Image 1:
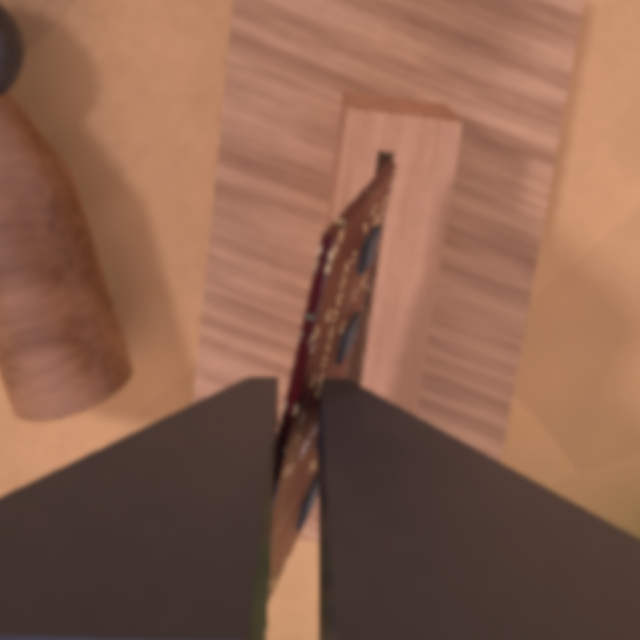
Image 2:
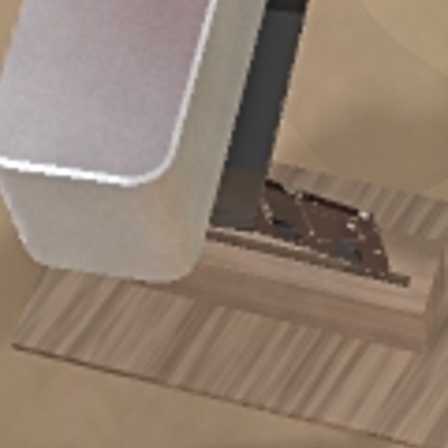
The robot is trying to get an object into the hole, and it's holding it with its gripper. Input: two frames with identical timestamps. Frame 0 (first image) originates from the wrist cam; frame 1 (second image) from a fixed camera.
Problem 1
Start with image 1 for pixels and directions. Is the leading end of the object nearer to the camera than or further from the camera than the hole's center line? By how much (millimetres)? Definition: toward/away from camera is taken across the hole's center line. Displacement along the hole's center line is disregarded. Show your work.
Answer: Image 1: leading end at (351, 336), hole at (362, 320)
Image 2: leading end at (263, 231), hole at (281, 251)
Let g be the gap along the axis, d the offset away from image 1's camera, and s the offset to the right in image 1
s ≈ -2.3 mm
In image 1 it looks 2.4 mm out along the axis: 0.38 g + 0.93 d + 0.02 s = 2.4
In image 2 it looks 5.0 mm out along the axis: 0.5 g - 0.17 d + 0.85 s = 5.0
Solving: g = 13.0 mm, d = -2.7 mm
Answer: Nearer, 2.7 mm

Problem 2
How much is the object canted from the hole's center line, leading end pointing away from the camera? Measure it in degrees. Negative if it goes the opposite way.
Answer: +3

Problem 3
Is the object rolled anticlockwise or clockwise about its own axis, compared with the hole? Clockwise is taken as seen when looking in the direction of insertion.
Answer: Clockwise

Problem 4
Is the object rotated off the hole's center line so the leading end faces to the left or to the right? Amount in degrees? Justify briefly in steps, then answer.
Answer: Leading end at (351, 336)
30 mm back along its center line: (304, 418)
If it were straight, that would be at (360, 425)
The difference has a component of 55.3 px to the left
At about 7.5 px/mm, that's 55.3 / 7.5 = 7.4 mm
Its back end leans asin(7.4 / 30) = 14° that way, so its leading end points to the right
Answer: Right, 14°

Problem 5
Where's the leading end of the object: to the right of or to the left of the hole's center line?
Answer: Left

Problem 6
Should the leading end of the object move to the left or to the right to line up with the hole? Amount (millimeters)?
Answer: Right, 2.3 mm

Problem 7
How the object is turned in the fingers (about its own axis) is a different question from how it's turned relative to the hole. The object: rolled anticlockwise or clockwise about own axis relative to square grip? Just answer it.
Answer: Clockwise
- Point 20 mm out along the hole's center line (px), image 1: (369, 368)
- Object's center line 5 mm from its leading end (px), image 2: (260, 224)
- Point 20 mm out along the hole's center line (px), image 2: (273, 205)
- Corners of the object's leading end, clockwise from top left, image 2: (145, 187), (387, 269), (384, 276), (142, 193)
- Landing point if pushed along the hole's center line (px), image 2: (269, 259)
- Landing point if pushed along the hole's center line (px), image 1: (348, 307)

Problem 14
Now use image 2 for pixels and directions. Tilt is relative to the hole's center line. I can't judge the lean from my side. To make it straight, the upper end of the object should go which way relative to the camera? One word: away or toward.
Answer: away

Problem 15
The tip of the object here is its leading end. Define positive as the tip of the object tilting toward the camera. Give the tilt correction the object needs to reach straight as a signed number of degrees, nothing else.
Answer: 13
